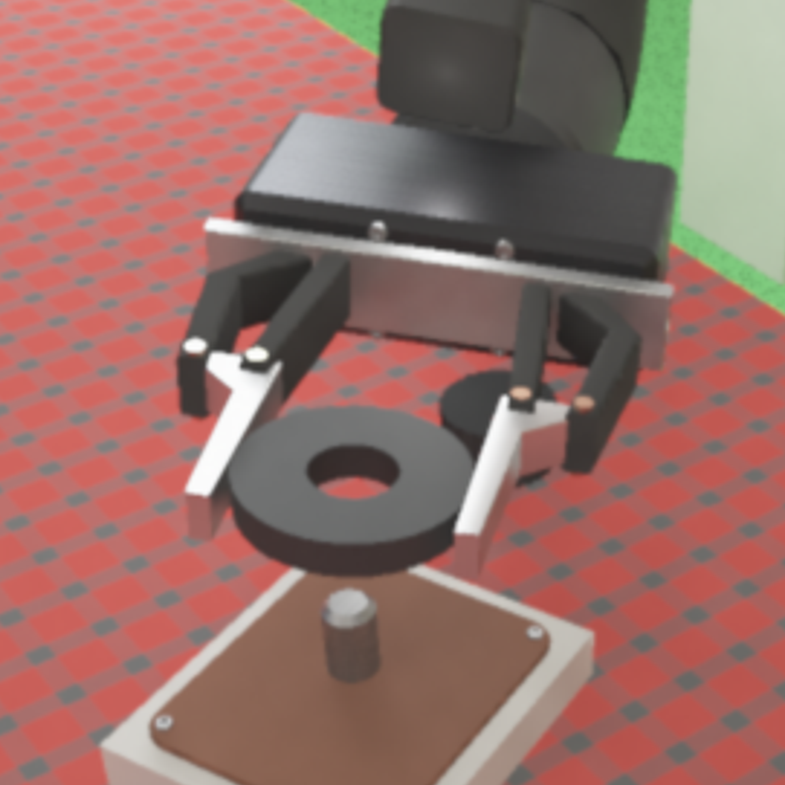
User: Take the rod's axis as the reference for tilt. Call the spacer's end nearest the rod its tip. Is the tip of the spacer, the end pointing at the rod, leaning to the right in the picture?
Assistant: No
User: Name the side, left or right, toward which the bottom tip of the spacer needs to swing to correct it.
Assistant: right
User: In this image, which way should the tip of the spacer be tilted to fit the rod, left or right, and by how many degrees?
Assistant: Right, 4 degrees
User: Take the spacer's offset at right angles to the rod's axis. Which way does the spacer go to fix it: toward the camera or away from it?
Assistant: Away from the camera, 5.9 mm.
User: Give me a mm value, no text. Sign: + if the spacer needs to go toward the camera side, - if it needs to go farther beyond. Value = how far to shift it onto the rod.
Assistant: -5.9
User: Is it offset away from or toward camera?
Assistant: Toward
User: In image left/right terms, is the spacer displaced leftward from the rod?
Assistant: No
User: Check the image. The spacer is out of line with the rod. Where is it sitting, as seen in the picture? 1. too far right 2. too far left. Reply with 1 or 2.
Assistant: 1
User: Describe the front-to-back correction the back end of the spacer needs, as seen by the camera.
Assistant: Leaning toward the camera
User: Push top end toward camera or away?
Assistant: toward
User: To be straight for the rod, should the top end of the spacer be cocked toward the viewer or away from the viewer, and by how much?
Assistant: Toward the viewer, 2°
